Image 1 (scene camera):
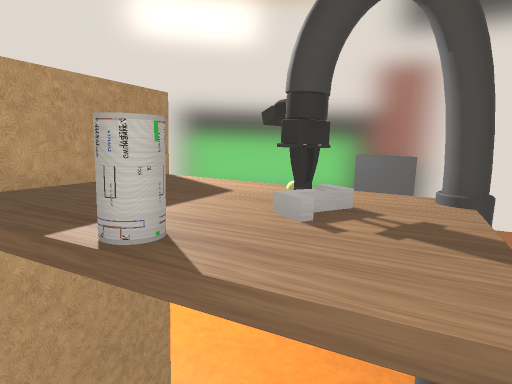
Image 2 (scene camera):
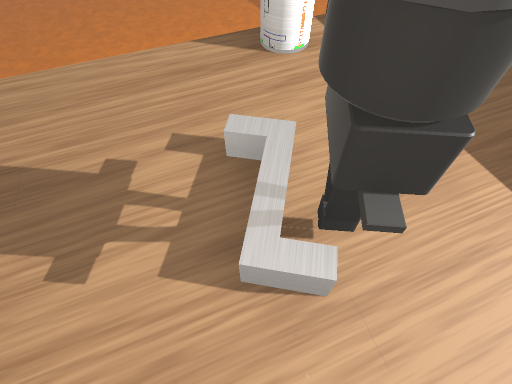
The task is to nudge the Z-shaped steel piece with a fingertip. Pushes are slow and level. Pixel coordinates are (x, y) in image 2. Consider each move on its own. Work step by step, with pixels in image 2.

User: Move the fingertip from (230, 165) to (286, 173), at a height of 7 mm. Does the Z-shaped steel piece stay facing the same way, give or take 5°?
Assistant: Center of mass: (271, 192)
Looking along the push, its line passes 29 mm left of the center of mass.
Pushing on the left turns it clockwise.
Answer: No.

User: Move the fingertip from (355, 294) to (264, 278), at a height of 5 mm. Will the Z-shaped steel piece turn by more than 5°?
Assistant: Center of mass: (271, 192)
Looking along the push, its line passes 67 mm left of the center of mass.
Pushing on the left turns it clockwise.
Answer: Yes.

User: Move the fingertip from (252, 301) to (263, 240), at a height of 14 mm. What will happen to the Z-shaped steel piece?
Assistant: Center of mass: (271, 192)
The line of the push goes through the center of mass.
That leaves almost no lever to turn it.
Answer: It slides along with almost no turn.
